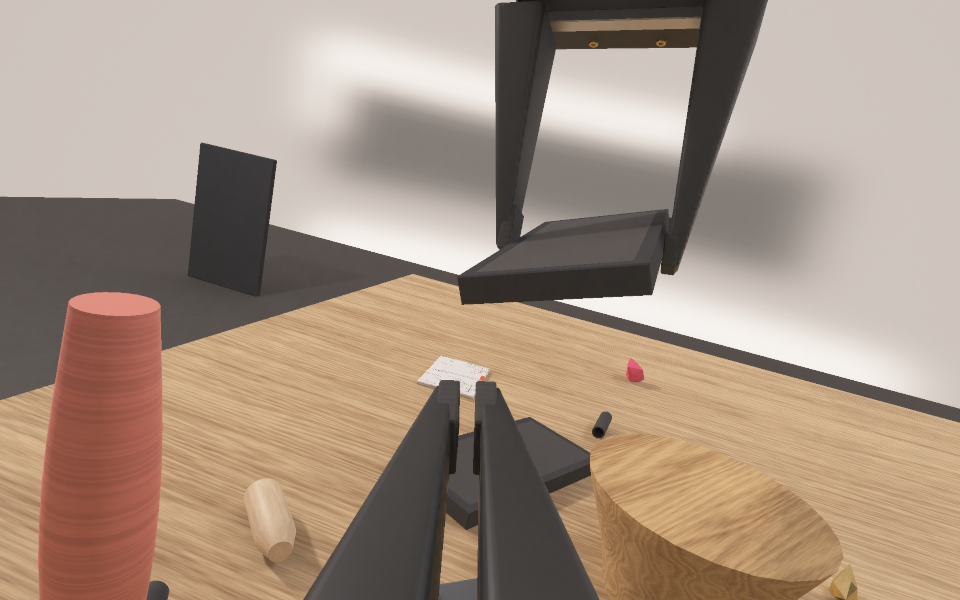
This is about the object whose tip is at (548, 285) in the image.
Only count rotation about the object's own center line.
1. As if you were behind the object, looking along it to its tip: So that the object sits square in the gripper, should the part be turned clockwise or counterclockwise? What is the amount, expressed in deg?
counterclockwise, 11.0°

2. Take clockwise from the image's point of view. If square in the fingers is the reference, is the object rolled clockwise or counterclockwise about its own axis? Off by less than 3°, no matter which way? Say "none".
counterclockwise

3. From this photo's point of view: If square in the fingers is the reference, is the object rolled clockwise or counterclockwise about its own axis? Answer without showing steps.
counterclockwise

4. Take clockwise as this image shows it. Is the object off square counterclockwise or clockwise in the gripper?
counterclockwise
